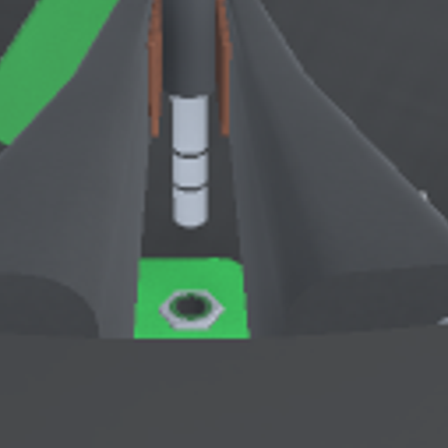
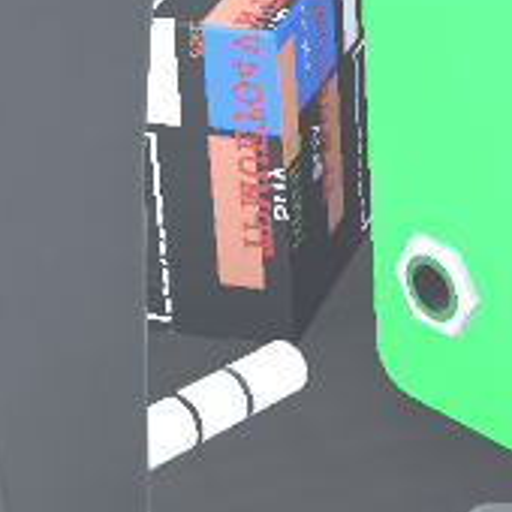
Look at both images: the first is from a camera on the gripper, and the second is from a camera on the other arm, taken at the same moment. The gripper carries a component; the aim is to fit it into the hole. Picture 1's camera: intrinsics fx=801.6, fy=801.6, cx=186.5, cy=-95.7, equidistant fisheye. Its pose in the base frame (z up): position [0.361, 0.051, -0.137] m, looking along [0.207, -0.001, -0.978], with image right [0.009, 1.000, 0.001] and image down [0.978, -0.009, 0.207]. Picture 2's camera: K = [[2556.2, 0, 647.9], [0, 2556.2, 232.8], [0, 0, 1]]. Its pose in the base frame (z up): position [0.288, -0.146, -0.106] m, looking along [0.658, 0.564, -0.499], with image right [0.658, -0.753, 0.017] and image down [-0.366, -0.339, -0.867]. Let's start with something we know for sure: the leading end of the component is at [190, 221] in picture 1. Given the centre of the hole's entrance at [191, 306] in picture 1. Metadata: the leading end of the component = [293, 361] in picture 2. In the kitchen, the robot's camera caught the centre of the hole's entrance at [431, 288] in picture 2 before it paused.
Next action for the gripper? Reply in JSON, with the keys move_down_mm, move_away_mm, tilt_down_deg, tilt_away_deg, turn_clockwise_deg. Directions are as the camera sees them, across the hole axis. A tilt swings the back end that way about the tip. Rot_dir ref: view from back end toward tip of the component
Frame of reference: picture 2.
{"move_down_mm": 0.0, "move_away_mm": 0.0, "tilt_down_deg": 0, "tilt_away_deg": 0, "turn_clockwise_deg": 0}
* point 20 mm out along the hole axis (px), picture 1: [190, 232]
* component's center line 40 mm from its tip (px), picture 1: [188, 36]
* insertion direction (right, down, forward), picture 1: [0.01, 0.98, 0.21]
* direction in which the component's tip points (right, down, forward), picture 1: [0.01, 0.98, 0.21]
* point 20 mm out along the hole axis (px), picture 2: [311, 351]
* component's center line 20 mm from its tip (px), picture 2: [161, 431]
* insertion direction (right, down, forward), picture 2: [0.66, -0.37, 0.66]
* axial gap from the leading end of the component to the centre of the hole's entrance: 23 mm
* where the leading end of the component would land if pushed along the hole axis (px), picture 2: [431, 288]
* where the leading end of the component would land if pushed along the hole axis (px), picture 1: [190, 306]
